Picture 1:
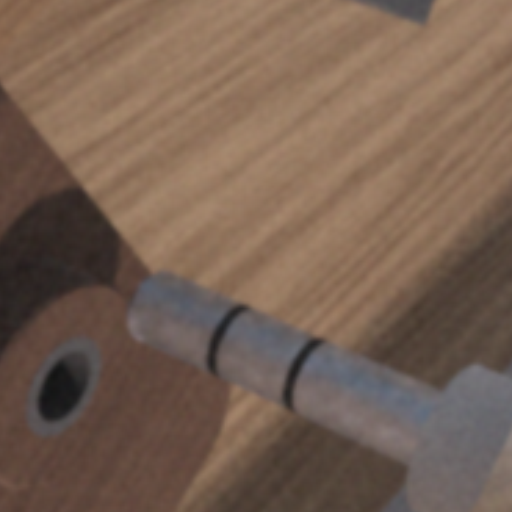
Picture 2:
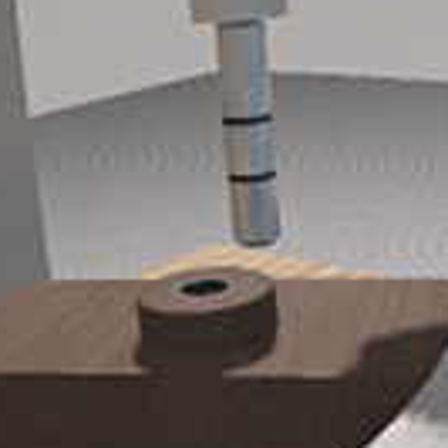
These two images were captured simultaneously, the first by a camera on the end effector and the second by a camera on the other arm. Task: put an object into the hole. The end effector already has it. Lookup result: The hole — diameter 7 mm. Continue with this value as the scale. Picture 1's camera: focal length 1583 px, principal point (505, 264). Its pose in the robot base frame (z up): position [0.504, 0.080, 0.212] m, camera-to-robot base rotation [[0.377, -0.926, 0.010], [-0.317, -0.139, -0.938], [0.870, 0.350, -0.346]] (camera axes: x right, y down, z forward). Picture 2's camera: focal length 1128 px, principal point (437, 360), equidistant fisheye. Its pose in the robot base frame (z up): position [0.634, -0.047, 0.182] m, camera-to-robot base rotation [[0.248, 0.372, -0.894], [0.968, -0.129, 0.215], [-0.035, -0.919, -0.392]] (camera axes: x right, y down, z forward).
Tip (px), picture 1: (144, 301)
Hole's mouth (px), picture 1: (64, 386)
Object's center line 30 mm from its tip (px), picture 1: (448, 438)
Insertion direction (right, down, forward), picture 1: [-0.87, -0.35, 0.35]
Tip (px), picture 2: (257, 243)
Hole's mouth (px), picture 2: (204, 288)
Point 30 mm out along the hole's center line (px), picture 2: (184, 81)
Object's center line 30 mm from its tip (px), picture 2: (239, 17)
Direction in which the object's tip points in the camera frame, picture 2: [0.04, 0.92, 0.39]
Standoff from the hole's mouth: 0.90 cm
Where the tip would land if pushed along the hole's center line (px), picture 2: (263, 306)
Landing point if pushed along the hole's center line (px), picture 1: (62, 263)
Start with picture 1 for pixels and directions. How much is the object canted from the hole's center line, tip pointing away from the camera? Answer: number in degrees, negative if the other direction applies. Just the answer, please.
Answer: 0.0
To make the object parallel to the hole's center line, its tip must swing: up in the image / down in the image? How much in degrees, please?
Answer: 0.0°
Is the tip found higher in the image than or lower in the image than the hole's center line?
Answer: Higher
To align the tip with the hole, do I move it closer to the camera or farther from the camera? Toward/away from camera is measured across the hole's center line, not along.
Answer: Farther
